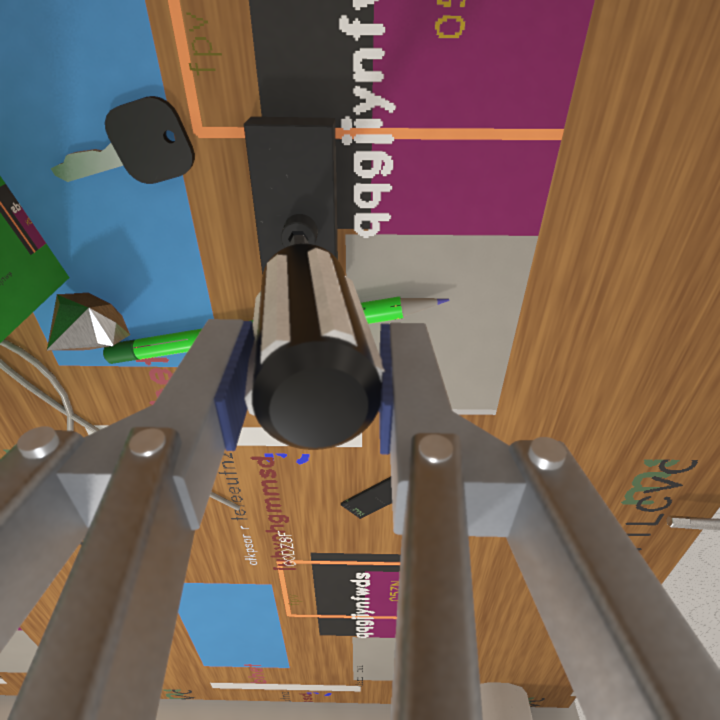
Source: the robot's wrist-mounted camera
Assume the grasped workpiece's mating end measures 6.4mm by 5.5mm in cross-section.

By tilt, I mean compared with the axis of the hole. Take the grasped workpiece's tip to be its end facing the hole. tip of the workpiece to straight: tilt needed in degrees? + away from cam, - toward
-10°

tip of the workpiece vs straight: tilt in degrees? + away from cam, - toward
+10°

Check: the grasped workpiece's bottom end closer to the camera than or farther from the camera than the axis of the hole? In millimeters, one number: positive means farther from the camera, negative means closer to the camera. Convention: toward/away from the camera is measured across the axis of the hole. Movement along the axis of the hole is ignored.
0

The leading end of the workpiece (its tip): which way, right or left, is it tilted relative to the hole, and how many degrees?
Left, 6°

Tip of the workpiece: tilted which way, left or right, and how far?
6° to the left

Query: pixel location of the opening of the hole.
(298, 239)

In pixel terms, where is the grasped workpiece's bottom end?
(299, 243)

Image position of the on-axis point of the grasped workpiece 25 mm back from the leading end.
(302, 268)

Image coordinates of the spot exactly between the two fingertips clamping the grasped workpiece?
(317, 346)

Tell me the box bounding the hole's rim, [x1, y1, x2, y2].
[288, 230, 308, 247]

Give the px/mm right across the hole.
3.0

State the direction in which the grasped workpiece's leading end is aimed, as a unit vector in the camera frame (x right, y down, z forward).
[-0.14, -0.50, 0.86]

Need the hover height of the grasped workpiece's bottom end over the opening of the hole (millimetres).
3

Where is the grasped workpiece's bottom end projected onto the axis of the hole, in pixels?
(297, 243)

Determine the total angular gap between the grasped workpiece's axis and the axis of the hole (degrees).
12
